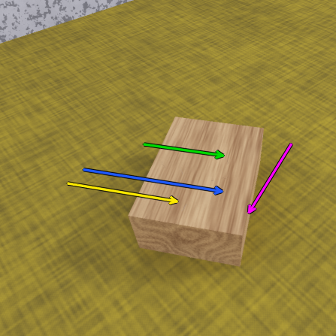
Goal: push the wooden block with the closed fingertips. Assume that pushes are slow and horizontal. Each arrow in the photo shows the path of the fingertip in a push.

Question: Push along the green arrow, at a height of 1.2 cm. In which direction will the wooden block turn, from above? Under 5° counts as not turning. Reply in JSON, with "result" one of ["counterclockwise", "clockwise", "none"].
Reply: {"result": "clockwise"}

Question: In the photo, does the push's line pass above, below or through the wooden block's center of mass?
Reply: Above it

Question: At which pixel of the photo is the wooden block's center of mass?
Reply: [204, 185]

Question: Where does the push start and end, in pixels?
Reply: From [144, 144] to [222, 155]
